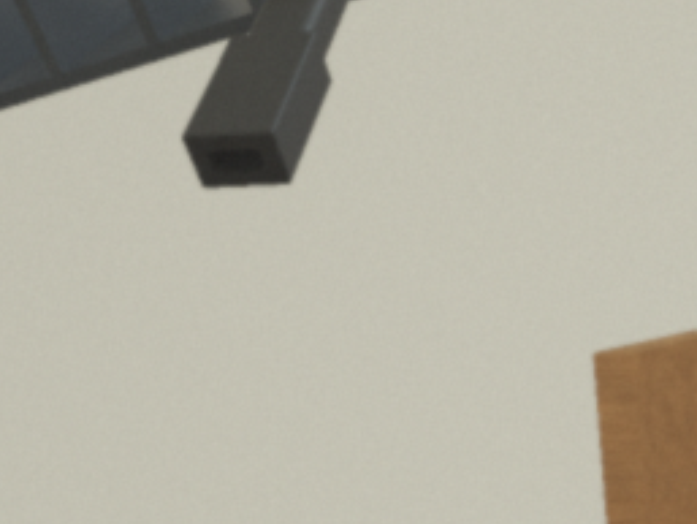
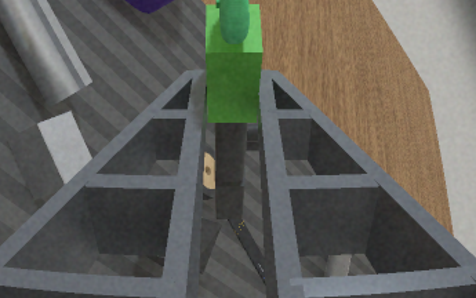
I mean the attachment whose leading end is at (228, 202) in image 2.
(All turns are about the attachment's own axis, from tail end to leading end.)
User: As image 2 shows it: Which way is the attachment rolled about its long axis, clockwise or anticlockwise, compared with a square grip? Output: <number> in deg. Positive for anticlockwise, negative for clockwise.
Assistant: 1
